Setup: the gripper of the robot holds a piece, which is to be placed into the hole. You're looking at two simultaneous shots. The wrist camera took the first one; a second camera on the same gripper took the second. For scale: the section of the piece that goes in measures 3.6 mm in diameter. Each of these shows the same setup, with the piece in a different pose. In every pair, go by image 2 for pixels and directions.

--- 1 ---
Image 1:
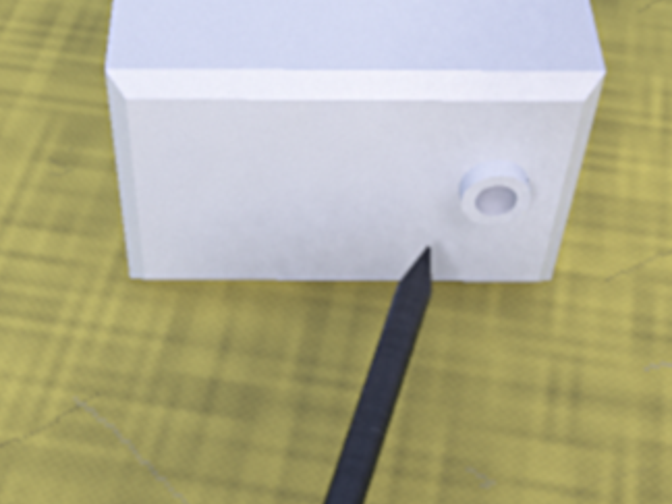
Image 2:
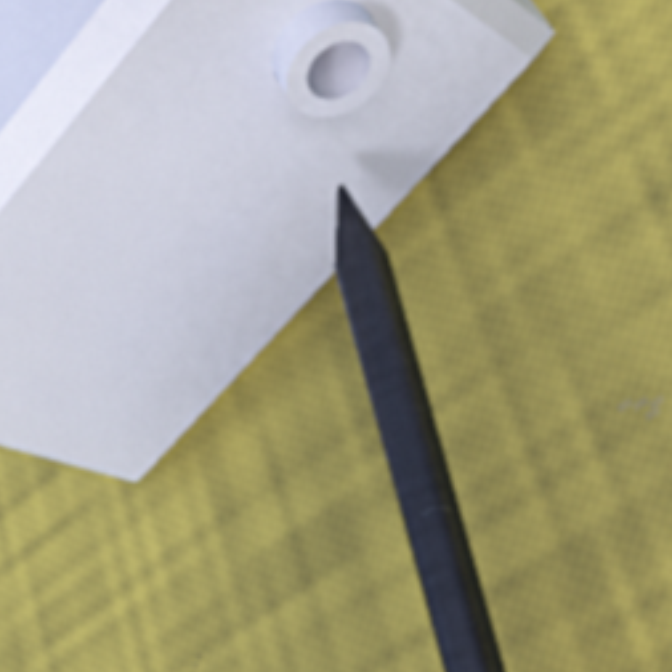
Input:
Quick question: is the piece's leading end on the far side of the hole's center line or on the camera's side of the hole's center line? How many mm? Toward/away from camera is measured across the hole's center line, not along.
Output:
far side, 7.6 mm
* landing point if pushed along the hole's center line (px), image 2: (335, 178)
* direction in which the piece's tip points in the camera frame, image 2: [-0.26, -0.94, 0.24]

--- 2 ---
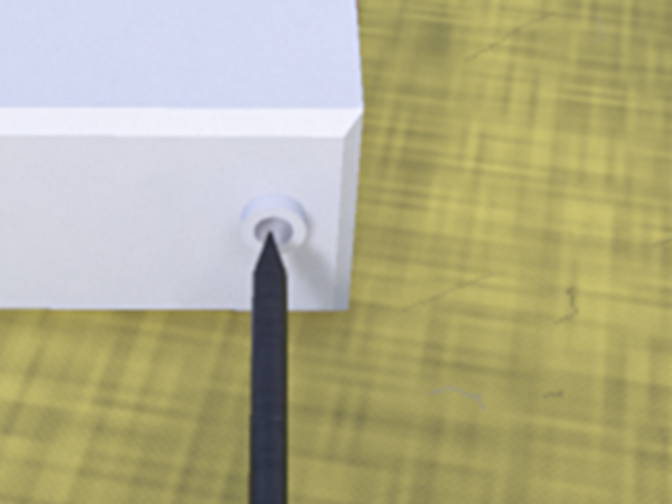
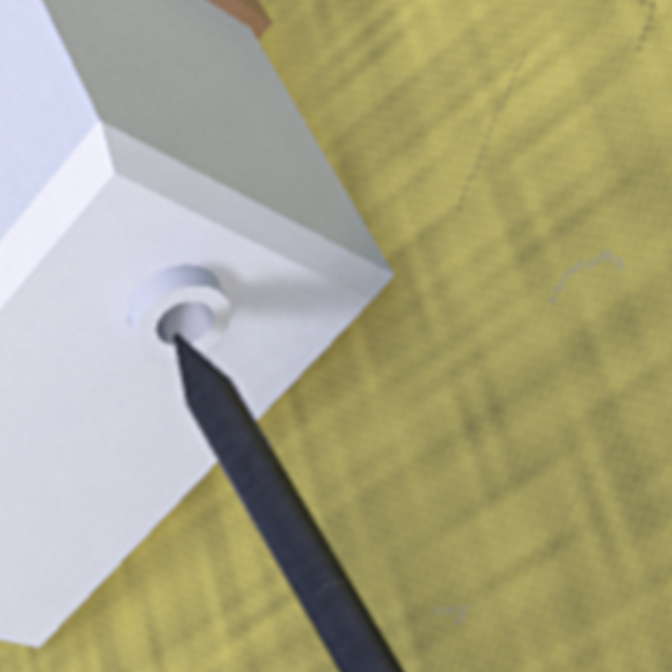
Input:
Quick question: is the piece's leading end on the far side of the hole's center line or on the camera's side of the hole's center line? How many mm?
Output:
camera's side, 0.8 mm
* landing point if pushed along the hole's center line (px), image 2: (169, 322)
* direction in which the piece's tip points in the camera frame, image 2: [-0.49, -0.78, 0.38]

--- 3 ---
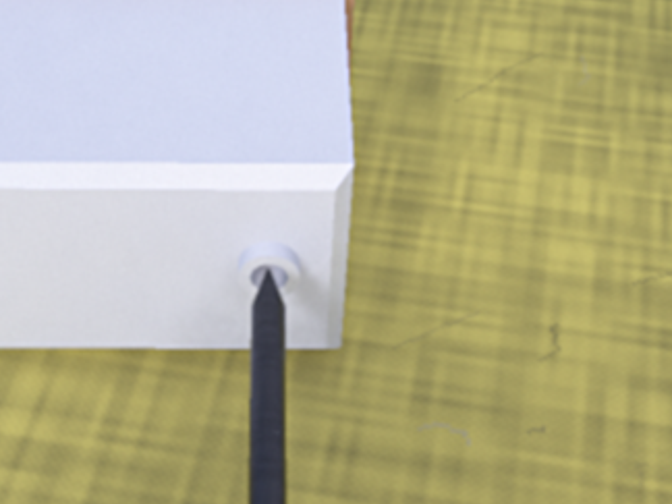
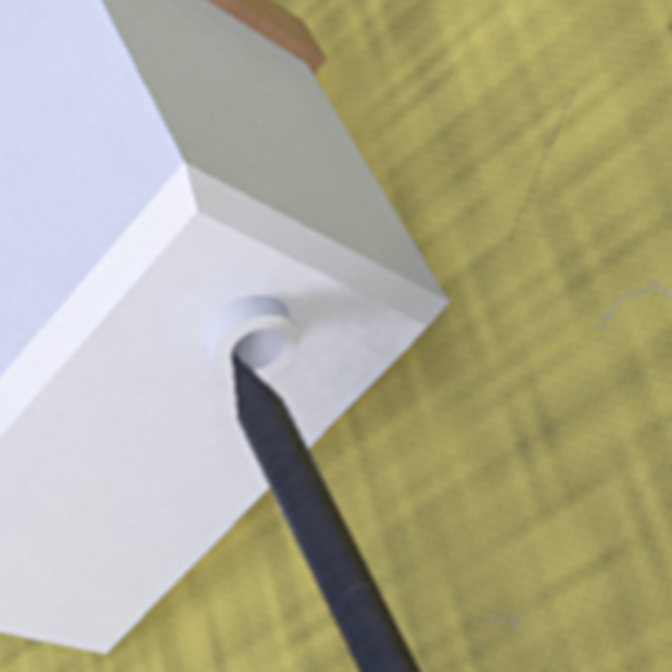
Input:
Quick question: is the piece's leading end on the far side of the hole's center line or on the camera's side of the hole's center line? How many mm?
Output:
camera's side, 2.8 mm
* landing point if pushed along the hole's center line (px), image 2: (224, 336)
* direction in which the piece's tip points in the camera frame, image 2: [-0.41, -0.77, 0.49]

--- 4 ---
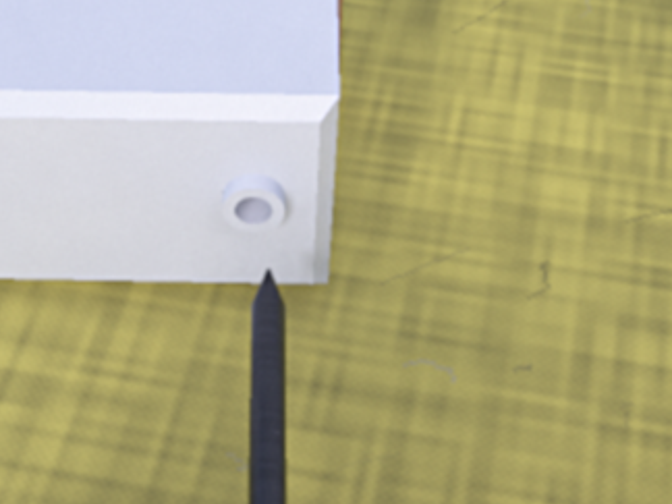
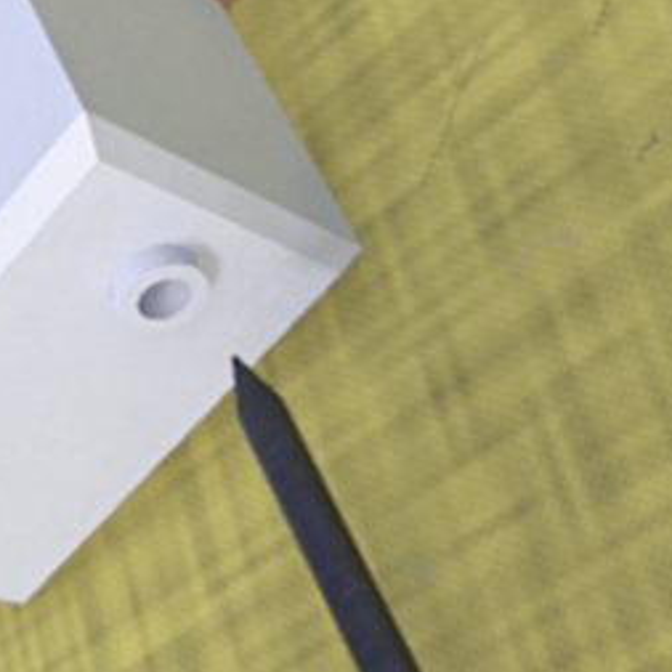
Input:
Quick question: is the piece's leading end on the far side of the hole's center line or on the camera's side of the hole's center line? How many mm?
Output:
far side, 0.9 mm
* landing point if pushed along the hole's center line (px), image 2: (201, 291)
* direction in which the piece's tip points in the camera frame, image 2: [-0.41, -0.77, 0.49]

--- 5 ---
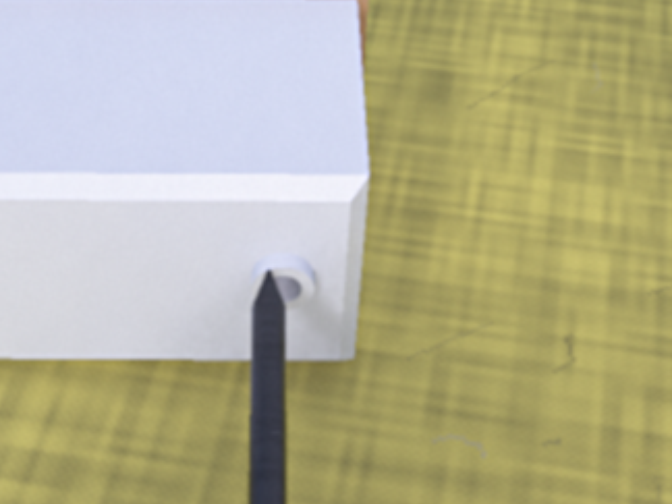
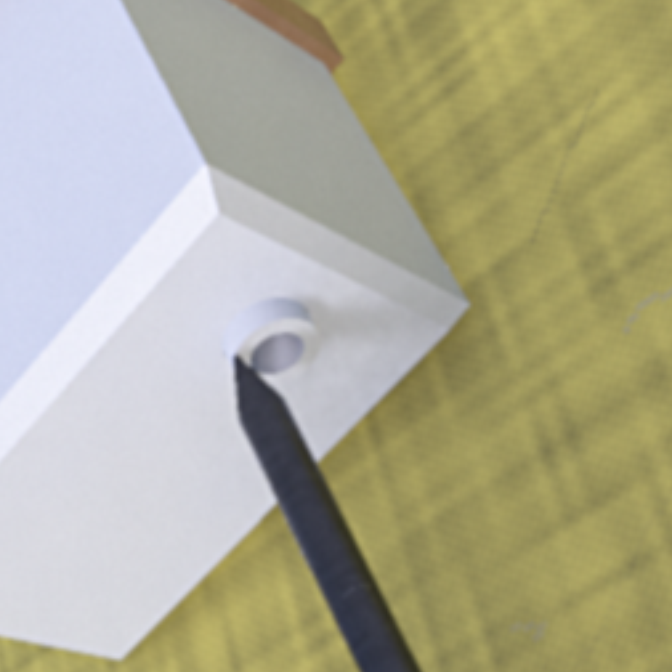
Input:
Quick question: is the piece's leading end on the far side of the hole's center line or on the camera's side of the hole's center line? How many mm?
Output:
camera's side, 1.8 mm
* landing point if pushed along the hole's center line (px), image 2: (235, 355)
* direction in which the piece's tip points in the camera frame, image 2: [-0.41, -0.77, 0.49]
